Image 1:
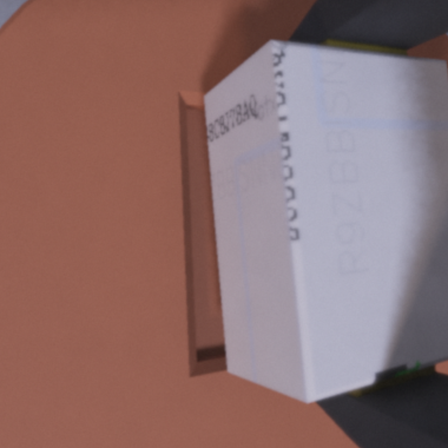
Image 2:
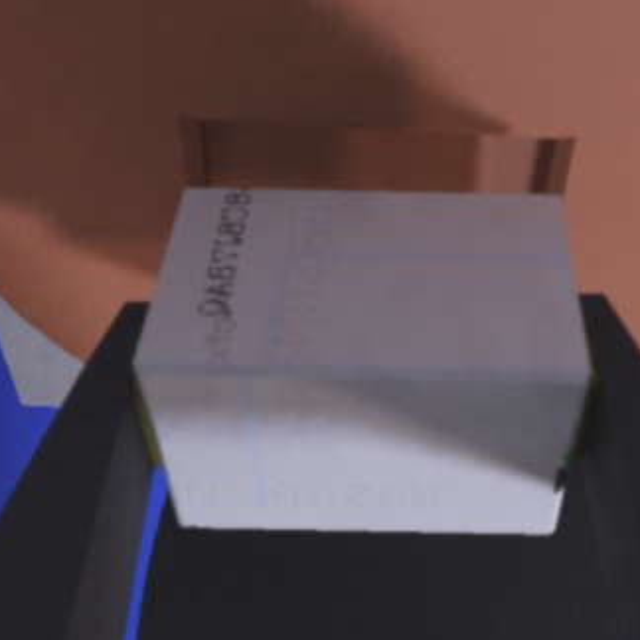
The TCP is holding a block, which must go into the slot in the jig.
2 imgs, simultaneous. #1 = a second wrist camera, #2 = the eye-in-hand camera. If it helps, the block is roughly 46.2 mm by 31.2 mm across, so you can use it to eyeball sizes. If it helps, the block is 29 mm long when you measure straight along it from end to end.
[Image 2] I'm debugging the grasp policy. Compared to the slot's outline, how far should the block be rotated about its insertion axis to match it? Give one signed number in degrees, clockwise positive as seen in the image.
2°

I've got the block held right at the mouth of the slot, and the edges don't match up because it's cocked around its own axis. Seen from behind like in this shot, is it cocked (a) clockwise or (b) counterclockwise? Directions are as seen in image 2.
b

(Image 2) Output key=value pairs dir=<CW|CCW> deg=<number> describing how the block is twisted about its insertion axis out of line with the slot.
dir=CCW deg=2
